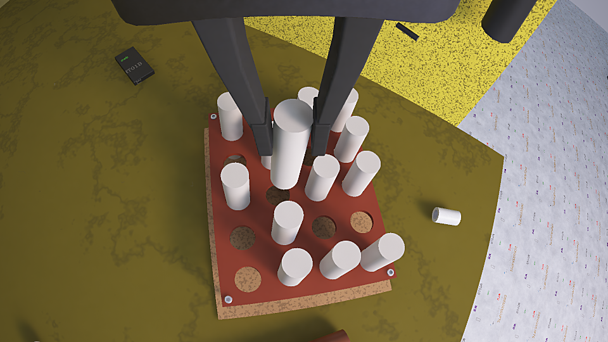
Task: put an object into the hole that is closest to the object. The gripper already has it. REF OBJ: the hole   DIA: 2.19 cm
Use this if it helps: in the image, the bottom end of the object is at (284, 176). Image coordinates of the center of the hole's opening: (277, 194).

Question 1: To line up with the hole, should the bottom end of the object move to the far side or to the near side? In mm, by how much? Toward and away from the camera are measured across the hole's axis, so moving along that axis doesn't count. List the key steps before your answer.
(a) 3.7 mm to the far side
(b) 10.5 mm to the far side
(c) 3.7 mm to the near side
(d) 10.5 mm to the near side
Tip at (284, 176), hole at (277, 194)
Gap along the axis ≈ 44.3 mm
Pushed straight in, it lands at (280, 198)
Its miss has a component of 3.9 px to the near side
Scale that way ≈ 1.05 px/mm
Offset = 3.9 / 1.05 = 3.7 mm
Answer: a
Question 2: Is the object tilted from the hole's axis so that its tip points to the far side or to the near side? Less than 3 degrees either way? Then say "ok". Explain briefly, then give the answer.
If it were straight, the object would be seen about 26° from end-on
It's seen about 22° from end-on
Its top leans 26 - 22 = 4° to the near side, so its tip points to the far side
Answer: far side
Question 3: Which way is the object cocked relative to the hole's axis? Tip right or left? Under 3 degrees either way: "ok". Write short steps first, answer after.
Tip at (284, 176)
50 mm back along its center line: (289, 146)
If it were straight, that would be at (290, 141)
The difference has a component of 0.7 px left
At about 1.62 px/mm, that's 0.7 / 1.62 = 0.4 mm
Its top leans asin(0.4 / 50) = 0° that way
Answer: ok
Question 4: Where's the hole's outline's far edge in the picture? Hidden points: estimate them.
(279, 183)
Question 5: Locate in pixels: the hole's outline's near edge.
(276, 205)
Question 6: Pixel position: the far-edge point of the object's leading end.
(286, 165)
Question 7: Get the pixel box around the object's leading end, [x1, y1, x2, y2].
[271, 165, 296, 188]
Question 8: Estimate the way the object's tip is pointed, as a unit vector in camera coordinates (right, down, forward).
[-0.11, 0.39, 0.91]
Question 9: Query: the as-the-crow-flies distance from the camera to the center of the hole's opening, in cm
28.4 cm
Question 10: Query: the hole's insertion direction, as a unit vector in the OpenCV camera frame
[-0.13, 0.45, 0.88]
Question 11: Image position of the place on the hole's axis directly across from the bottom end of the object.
(281, 171)
